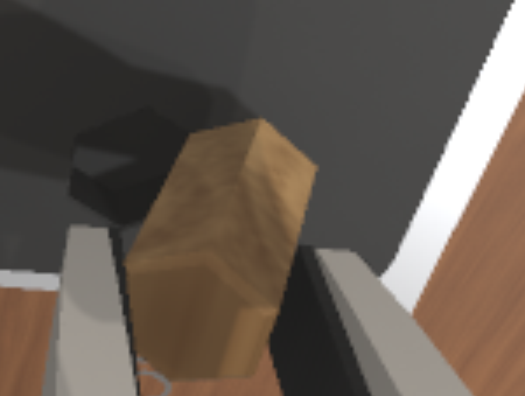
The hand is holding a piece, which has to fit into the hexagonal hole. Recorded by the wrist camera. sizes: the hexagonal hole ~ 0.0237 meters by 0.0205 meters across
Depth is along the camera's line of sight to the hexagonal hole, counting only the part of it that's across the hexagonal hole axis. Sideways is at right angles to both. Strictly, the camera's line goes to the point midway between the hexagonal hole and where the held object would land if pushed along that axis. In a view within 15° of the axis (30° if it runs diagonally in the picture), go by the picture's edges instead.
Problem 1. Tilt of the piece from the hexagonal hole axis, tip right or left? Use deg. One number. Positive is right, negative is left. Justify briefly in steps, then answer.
Tip at (244, 177)
30 mm back along its center line: (205, 278)
If it were straight, that would be at (289, 297)
The difference has a component of 76.4 px left
At about 7.79 px/mm, that's 76.4 / 7.79 = 9.8 mm
Its rear end leans asin(9.8 / 30) = 19° that way, so its tip points right
=> 19
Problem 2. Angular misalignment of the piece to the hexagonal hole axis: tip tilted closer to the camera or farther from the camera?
farther
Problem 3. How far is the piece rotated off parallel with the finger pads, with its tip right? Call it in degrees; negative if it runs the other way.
20
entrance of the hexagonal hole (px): (133, 172)
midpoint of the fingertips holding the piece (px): (194, 281)
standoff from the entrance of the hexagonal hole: 5.8 mm
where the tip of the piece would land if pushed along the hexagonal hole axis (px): (236, 158)
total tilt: 22°
